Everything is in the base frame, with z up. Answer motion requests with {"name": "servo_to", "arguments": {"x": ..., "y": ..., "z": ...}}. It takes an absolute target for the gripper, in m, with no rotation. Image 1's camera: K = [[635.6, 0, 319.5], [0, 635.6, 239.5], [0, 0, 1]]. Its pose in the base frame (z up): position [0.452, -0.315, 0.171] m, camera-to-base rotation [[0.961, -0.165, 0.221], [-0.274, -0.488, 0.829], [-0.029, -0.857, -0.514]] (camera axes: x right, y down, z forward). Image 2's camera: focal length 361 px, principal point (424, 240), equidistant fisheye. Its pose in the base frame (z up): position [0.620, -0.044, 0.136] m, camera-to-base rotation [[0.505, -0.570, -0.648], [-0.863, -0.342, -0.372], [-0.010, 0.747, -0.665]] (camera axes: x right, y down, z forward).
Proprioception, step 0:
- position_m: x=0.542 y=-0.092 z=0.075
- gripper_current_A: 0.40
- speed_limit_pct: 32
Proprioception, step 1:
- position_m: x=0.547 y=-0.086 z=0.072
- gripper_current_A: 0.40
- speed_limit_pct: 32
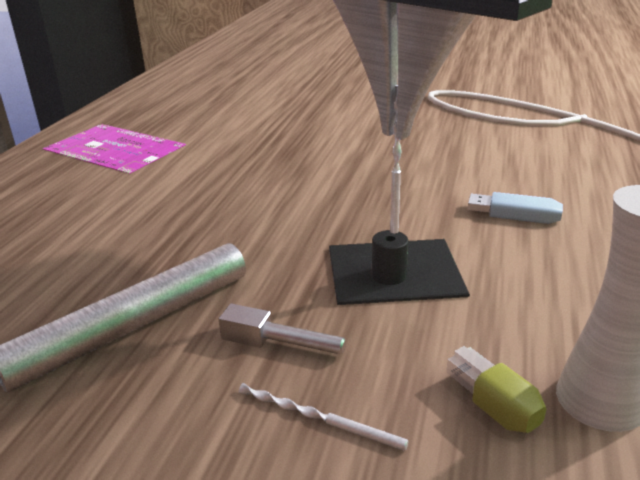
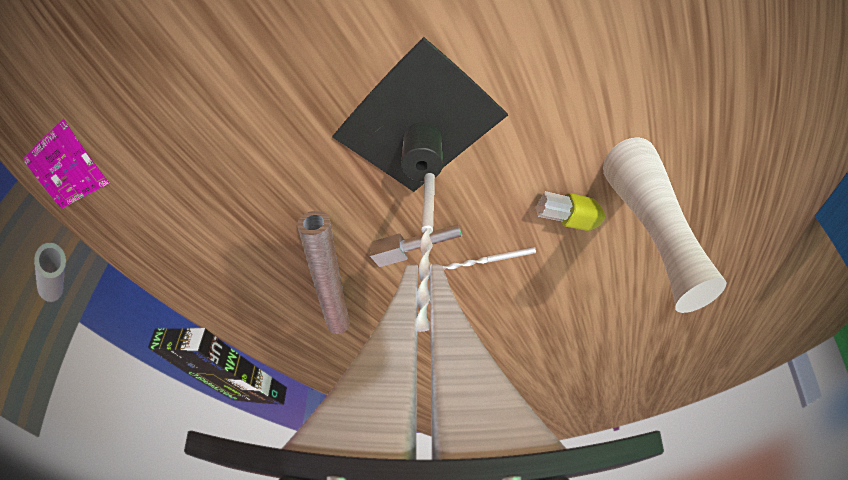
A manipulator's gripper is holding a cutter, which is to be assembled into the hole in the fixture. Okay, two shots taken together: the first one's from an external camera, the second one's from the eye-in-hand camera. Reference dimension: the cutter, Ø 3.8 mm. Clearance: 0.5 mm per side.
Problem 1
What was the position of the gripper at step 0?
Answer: x=0.542 y=-0.092 z=0.075
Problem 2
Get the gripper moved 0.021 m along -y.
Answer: {"name": "servo_to", "arguments": {"x": 0.547, "y": -0.107, "z": 0.072}}
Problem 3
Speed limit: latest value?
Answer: 32%
